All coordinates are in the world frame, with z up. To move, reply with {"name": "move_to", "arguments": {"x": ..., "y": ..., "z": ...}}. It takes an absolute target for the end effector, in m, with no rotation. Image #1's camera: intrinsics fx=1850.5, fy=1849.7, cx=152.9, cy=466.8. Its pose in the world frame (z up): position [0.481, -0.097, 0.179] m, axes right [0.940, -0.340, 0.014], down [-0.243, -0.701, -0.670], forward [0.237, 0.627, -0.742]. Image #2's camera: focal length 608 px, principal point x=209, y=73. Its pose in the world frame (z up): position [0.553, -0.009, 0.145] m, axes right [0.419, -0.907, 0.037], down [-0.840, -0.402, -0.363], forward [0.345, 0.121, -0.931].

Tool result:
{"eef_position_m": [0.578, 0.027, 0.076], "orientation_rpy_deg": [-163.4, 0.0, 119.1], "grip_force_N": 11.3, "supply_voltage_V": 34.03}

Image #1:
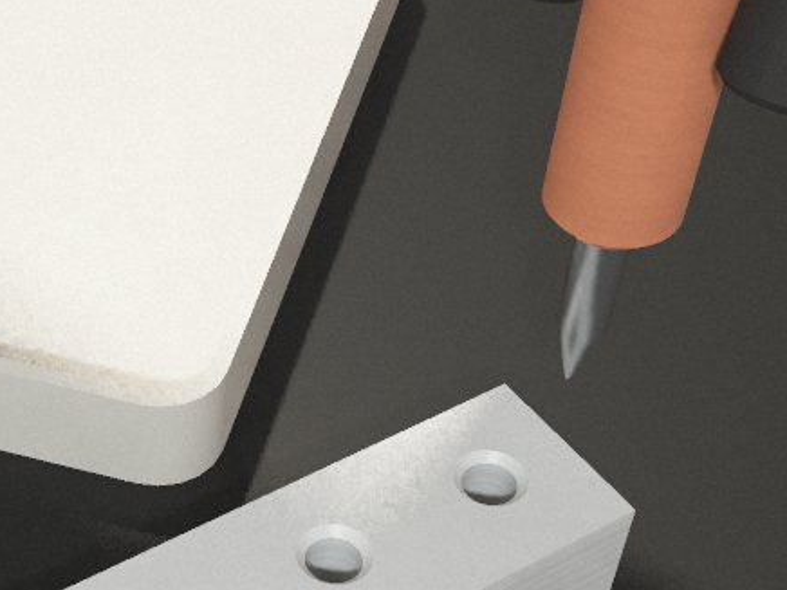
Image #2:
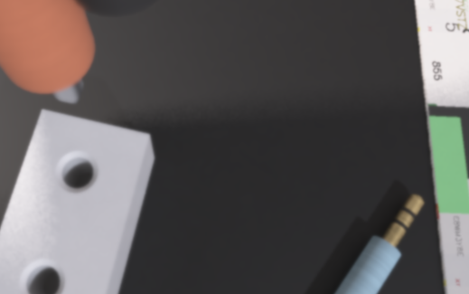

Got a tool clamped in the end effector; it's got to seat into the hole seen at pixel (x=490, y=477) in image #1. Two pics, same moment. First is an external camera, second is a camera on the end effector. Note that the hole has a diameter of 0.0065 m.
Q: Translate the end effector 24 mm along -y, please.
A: {"name": "move_to", "arguments": {"x": 0.578, "y": 0.003, "z": 0.076}}
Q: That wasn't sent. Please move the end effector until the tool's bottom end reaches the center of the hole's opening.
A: {"name": "move_to", "arguments": {"x": 0.567, "y": 0.022, "z": 0.068}}
